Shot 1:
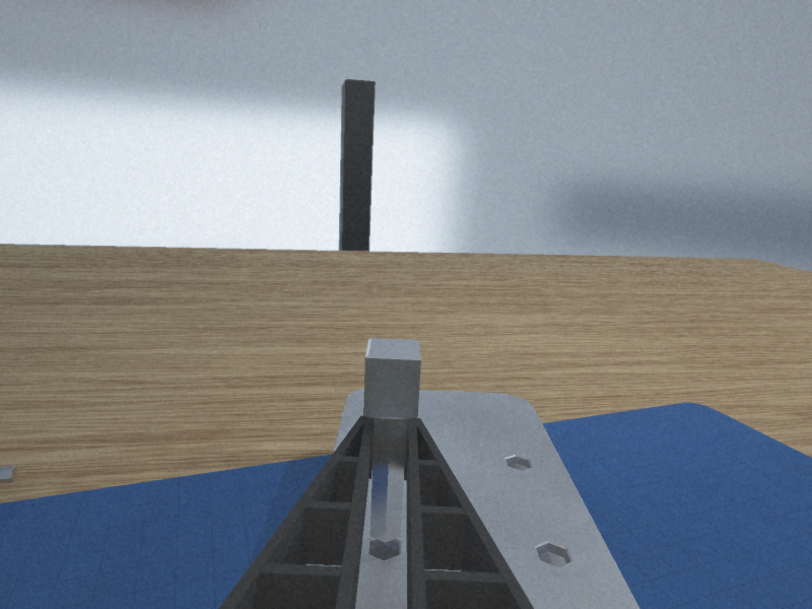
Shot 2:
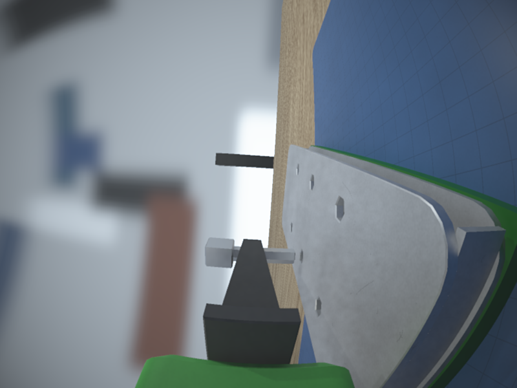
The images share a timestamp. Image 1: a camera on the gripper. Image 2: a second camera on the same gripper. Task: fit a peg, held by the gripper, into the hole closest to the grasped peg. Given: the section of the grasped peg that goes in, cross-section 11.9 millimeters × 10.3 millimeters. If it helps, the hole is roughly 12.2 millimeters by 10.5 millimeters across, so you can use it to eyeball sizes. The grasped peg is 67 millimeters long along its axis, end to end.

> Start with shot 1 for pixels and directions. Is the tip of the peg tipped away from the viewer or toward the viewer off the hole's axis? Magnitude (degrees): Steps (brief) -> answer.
Tip at [385, 532]
50 mm back along its center line: [391, 398]
If it were straight, that would be at [391, 397]
The difference has a component of 0.2 px toward the viewer
At about 1.33 px/mm, that's 0.2 / 1.33 = 0.2 mm
Its back end leans asin(0.2 / 50) = 0° that way
Answer: 0°
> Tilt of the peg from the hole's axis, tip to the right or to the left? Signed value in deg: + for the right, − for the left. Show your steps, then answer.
Tip at [385, 532]
50 mm back along its center line: [391, 398]
If it were straight, that would be at [391, 397]
The difference has a component of 0.3 px to the left
At about 3.14 px/mm, that's 0.3 / 3.14 = 0.1 mm
Its back end leans asin(0.1 / 50) = 0° that way
Answer: 0
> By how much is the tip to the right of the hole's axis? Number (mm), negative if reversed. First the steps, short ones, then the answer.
Tip at [385, 532], hole at [384, 546]
Gap along the axis ≈ 5.8 mm
Pushed straight in, it lands at [384, 546]
Its miss has a component of 0.4 px to the right
Scale that way ≈ 2.89 px/mm
Offset = 0.4 / 2.89 = 0.1 mm
Answer: 0.1
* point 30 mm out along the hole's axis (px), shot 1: [388, 469]
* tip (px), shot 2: [294, 256]
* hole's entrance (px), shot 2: [301, 256]
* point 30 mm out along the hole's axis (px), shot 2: [262, 255]
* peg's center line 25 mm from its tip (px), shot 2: [261, 255]
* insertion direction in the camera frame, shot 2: [1.00, 0.06, 0.02]
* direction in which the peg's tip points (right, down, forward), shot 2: [1.00, 0.06, 0.03]
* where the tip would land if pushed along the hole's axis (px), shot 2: [301, 256]
